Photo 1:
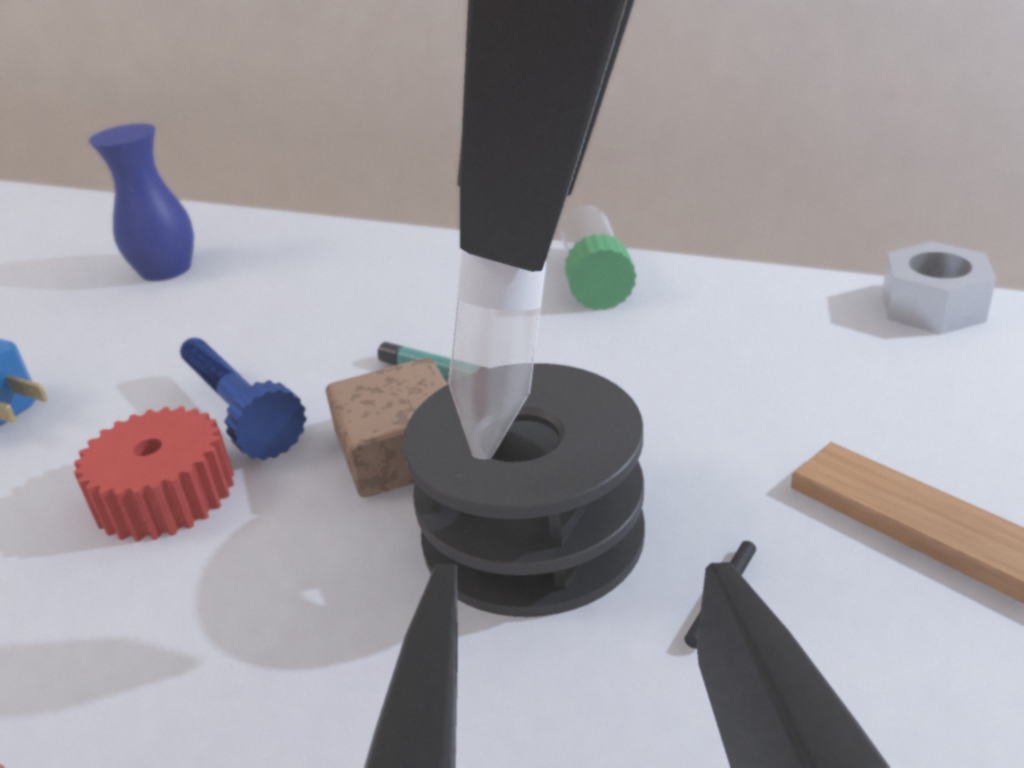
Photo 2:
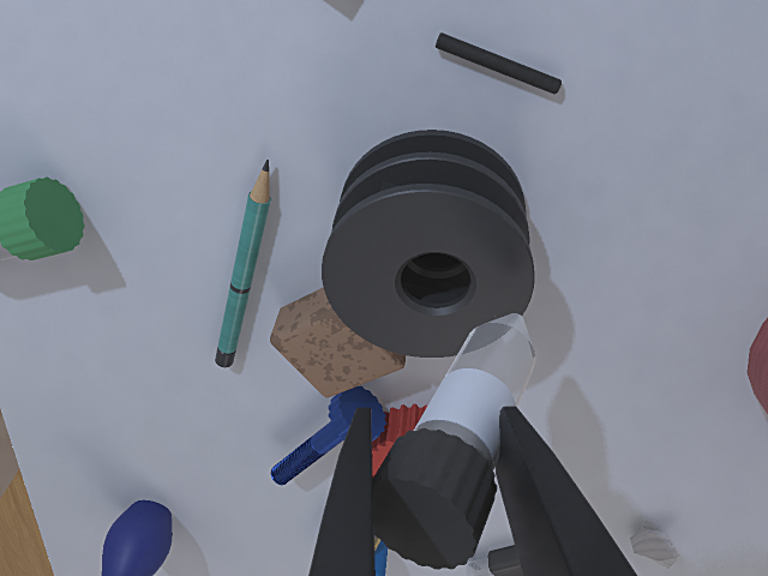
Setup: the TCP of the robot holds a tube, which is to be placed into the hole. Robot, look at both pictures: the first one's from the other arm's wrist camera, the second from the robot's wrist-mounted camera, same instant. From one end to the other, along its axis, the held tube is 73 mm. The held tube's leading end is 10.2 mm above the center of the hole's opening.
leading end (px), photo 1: (482,455)
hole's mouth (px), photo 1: (518,433)
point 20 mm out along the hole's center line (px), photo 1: (511,366)
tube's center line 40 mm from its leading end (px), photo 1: (500,281)
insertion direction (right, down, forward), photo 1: [0.09, 0.83, 0.55]
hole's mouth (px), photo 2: (435,284)
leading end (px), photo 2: (515,320)
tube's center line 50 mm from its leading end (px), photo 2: (456,442)
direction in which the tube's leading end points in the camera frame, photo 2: [0.41, -0.47, 0.78]
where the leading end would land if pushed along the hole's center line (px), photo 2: (513,296)
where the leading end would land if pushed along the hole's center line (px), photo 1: (486,490)
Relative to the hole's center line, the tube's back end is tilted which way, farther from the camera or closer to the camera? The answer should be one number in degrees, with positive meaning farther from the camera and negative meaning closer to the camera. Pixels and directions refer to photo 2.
-9
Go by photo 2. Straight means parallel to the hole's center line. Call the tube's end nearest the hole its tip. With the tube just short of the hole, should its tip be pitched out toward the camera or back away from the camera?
Out toward the camera
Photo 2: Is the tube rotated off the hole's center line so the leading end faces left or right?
right
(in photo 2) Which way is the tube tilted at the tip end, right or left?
Right
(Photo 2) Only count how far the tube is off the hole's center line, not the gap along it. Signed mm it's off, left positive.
-22 mm
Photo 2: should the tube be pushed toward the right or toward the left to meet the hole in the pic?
toward the left
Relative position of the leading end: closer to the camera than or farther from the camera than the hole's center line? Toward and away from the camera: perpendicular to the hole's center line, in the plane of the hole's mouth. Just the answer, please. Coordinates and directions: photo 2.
farther
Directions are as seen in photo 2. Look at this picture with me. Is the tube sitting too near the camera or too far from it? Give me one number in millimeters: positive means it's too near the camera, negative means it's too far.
-5 mm
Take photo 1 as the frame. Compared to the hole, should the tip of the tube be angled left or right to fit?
Right.
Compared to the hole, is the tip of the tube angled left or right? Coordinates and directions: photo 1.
Left.
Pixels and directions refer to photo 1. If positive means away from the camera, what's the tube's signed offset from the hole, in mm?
-21 mm
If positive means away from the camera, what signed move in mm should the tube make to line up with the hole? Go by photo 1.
+21 mm
